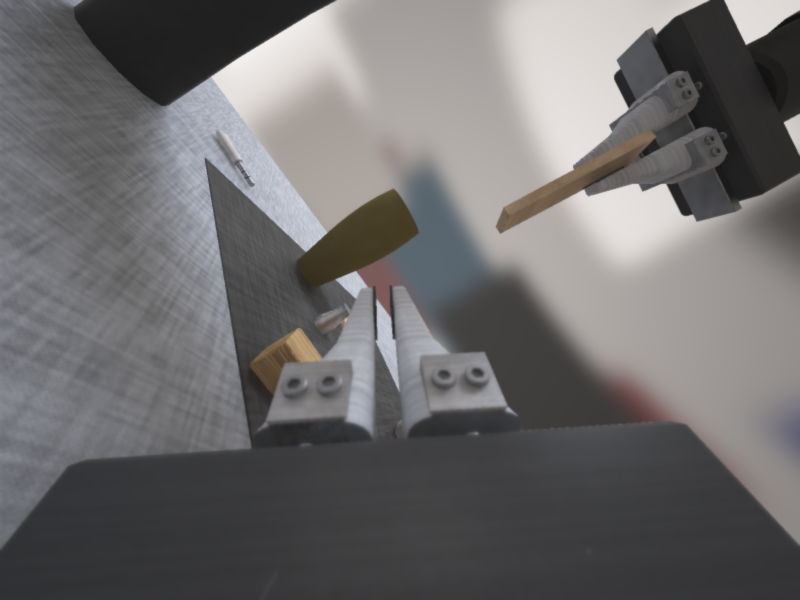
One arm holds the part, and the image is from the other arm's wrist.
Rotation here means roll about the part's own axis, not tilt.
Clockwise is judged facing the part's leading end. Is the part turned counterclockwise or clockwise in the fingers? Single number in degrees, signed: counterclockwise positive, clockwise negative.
15

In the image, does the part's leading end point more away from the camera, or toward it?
Toward
